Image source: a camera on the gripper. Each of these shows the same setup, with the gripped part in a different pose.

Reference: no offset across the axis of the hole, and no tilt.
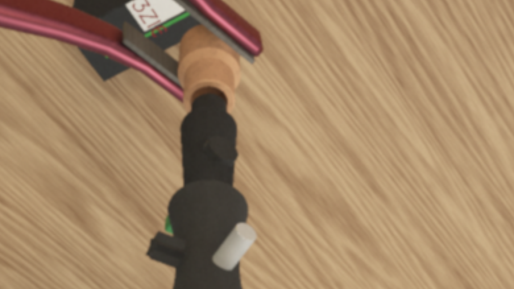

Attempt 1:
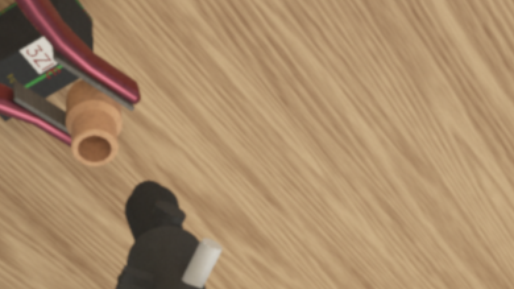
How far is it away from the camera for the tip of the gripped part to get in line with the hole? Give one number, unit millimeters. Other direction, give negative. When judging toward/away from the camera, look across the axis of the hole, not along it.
+4.6
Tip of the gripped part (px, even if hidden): (148,195)

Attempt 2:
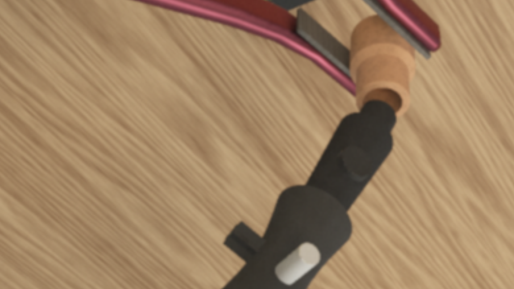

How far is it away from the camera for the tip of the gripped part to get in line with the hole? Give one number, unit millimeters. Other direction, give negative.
-1.2
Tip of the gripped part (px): (379,114)

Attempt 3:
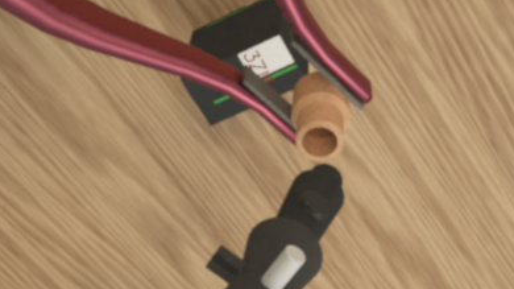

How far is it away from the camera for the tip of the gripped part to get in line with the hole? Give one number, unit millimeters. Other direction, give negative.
-2.0
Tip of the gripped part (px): (326,178)

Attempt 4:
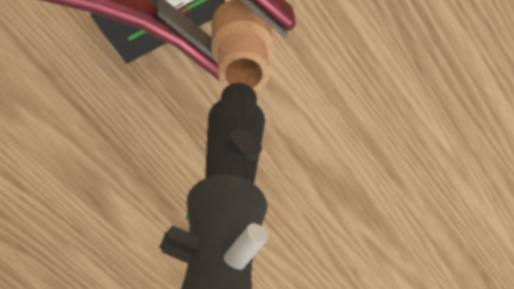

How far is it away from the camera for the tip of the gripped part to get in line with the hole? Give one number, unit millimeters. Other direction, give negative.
-0.9
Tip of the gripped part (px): (239,96)

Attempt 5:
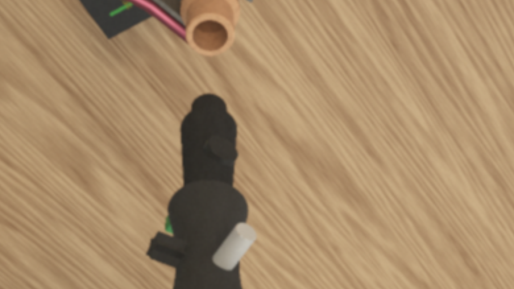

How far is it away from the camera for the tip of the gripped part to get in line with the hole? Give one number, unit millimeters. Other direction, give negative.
-4.2
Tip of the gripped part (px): (209,107)

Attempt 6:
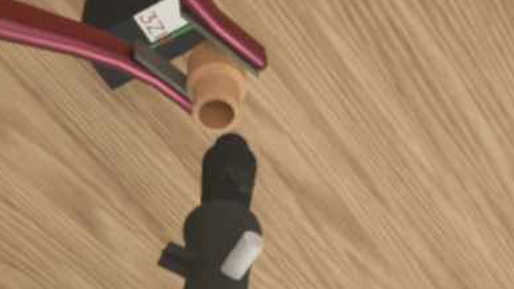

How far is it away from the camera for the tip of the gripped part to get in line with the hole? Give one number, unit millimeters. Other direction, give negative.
-2.2
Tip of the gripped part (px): (231,147)

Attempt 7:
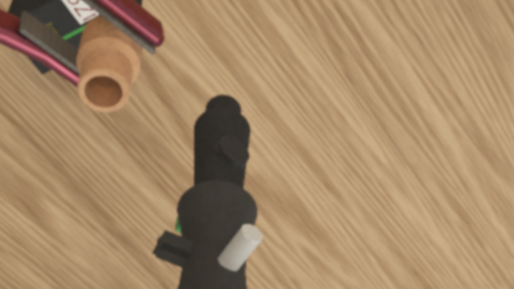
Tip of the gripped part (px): (223,108)
